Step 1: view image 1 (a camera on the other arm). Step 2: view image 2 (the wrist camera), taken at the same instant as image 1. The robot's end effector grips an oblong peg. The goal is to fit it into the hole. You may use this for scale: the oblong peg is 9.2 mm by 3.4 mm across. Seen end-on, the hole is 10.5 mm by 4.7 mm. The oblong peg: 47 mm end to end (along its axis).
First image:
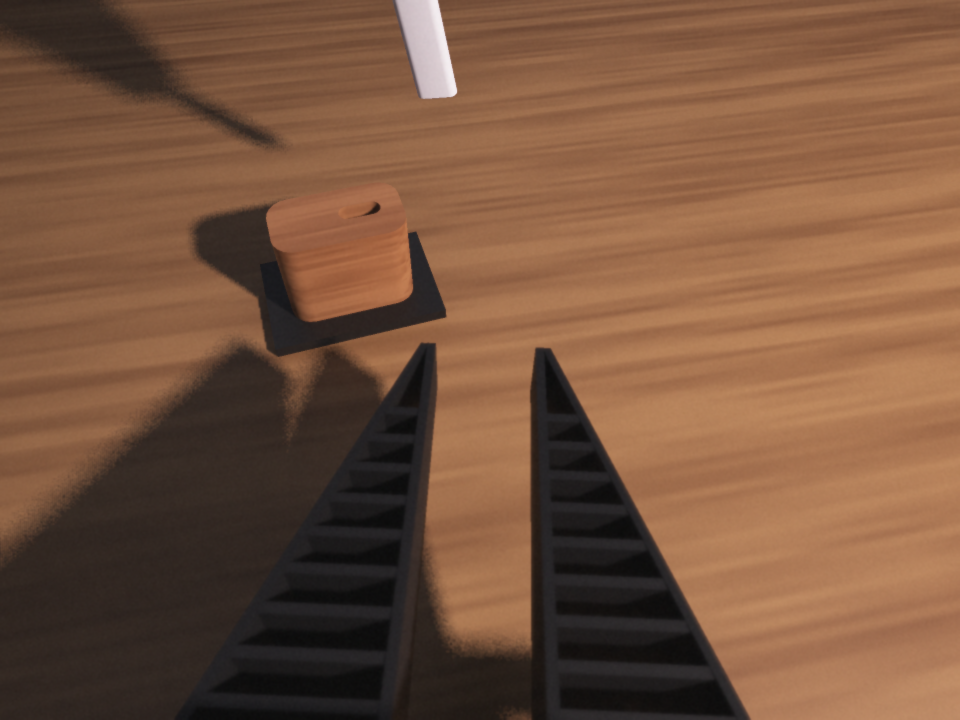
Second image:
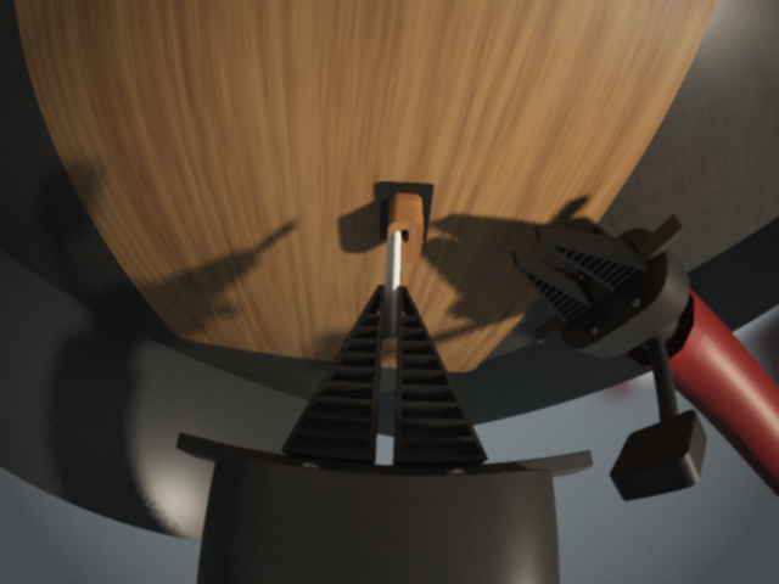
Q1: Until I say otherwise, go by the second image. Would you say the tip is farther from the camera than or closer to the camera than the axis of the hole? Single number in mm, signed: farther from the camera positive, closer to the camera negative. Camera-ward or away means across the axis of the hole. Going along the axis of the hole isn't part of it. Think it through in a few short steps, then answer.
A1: The second image: tip at [393, 236], hole at [404, 236]
The first image: tip at [437, 94], hole at [359, 210]
Let g be the gap along the axis, d the offset away from the second image's camera, and s the offset to the right in the second image
s ≈ -5.3 mm
In the second image it looks 0.0 mm out along the axis: 0.69 g + 0.72 d + 0.02 s = 0.0
In the first image it looks 22.0 mm across the axis (right is positive): -0.99 d + 0.12 s = 22.0
Solving: g = 24.0 mm, d = -22.9 mm
Answer: -22.9
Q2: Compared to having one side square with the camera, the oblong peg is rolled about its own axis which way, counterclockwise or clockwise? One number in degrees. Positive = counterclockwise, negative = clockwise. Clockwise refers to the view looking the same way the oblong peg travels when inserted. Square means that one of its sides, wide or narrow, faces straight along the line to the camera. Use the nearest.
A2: -24
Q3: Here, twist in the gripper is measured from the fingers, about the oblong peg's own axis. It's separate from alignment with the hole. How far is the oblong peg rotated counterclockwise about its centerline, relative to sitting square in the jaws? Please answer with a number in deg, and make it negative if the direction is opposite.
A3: -24
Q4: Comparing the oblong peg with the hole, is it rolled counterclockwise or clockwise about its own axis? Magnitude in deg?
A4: clockwise, 24°
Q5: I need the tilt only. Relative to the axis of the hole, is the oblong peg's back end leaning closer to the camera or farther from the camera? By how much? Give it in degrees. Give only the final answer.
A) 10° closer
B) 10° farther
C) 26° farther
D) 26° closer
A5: B
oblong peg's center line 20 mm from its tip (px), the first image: [417, 12]
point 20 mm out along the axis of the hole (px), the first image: [348, 142]
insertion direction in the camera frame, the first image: [-0.01, 0.59, 0.81]
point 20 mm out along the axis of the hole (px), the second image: [404, 263]
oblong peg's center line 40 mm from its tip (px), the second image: [390, 320]
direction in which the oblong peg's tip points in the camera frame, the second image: [0.04, -0.90, 0.43]
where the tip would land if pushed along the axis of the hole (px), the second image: [395, 203]
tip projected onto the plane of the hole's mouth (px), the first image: [441, 177]
